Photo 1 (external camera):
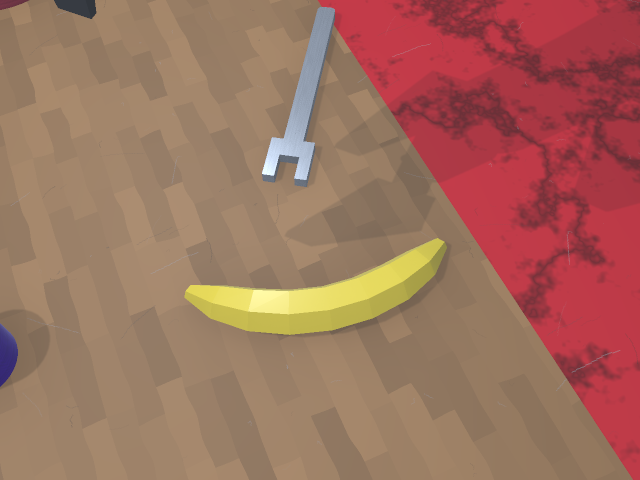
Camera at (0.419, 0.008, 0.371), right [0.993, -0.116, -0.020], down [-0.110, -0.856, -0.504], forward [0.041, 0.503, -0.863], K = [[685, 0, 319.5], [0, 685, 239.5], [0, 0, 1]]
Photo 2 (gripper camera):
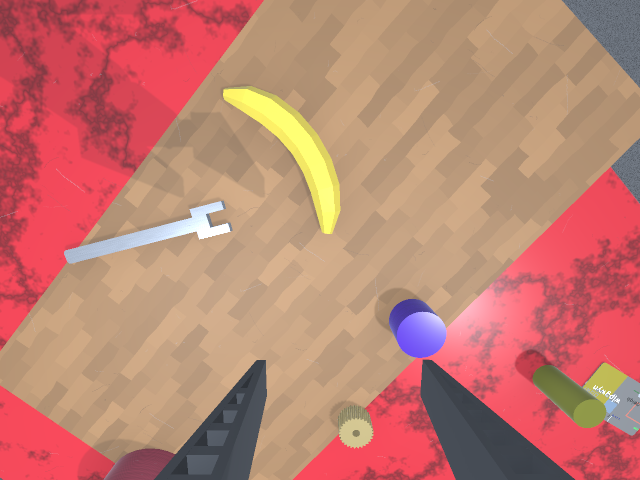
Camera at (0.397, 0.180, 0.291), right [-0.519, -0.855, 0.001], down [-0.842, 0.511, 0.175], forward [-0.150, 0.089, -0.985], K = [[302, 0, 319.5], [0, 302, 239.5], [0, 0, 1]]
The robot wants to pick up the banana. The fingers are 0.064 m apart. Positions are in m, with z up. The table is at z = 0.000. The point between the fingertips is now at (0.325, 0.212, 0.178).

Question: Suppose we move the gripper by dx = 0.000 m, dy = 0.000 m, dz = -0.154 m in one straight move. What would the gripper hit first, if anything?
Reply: Nothing

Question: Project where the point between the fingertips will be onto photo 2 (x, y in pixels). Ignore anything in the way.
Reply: (330, 272)

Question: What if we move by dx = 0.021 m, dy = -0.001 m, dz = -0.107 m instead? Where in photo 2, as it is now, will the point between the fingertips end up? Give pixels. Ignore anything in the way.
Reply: (318, 266)

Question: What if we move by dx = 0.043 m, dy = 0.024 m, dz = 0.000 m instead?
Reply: (237, 321)

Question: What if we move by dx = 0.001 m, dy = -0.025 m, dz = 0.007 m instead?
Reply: (401, 356)

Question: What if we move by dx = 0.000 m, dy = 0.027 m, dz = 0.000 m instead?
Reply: (287, 408)
